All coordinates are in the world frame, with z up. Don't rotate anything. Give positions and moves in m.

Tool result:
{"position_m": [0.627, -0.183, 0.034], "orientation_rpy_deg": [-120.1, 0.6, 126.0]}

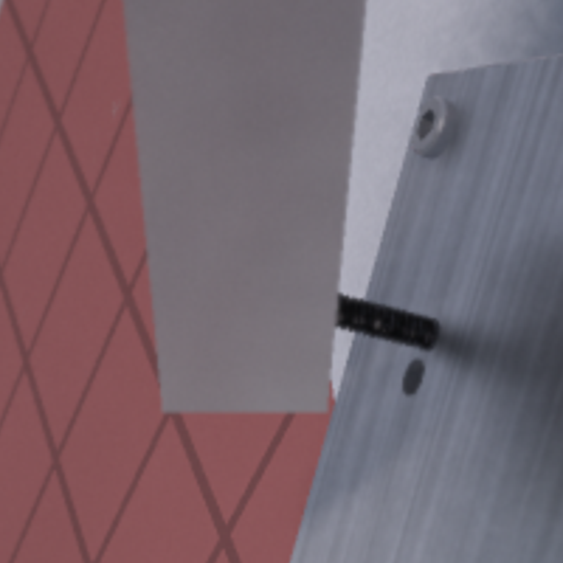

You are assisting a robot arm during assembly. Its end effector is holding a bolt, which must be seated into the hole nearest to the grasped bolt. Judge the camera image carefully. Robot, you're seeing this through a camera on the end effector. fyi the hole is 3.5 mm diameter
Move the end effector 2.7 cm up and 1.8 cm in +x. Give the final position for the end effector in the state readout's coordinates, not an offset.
[0.645, -0.183, 0.061]
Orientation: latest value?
[-120.1, 0.6, 126.0]
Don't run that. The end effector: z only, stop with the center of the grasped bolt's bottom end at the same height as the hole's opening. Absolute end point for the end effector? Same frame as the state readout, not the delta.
[0.627, -0.183, 0.034]
